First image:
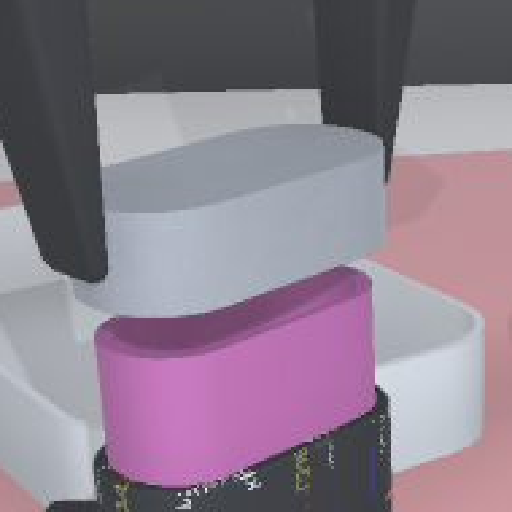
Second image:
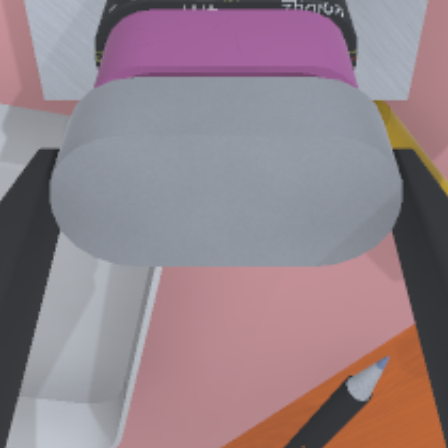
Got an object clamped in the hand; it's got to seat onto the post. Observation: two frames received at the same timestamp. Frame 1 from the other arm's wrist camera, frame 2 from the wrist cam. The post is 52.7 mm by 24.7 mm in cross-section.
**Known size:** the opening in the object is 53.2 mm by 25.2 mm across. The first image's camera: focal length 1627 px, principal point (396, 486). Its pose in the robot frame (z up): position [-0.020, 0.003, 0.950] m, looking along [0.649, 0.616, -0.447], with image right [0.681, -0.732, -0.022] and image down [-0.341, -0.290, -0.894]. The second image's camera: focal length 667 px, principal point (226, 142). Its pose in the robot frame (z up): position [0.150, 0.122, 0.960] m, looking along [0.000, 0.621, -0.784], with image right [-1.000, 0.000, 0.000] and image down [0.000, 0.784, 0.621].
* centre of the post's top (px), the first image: (238, 306)
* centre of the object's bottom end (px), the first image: (235, 262)
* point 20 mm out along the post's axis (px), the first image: (230, 189)
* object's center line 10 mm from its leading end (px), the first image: (231, 204)
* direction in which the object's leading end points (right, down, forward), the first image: [0.02, 0.89, 0.45]
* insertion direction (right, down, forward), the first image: [0.02, 0.89, 0.45]
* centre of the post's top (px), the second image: (226, 120)
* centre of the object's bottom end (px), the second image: (226, 144)
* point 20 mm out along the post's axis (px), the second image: (226, 189)
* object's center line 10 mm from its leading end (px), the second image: (226, 180)
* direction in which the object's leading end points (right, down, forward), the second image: [0.00, -0.62, 0.78]
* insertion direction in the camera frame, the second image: [0.00, -0.62, 0.78]
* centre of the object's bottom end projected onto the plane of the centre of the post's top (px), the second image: (226, 120)
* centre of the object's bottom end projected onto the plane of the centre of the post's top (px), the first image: (238, 306)

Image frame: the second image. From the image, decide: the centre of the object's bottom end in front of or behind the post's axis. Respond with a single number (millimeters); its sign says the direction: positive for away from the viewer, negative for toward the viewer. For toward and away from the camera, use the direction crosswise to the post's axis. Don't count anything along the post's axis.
0.0
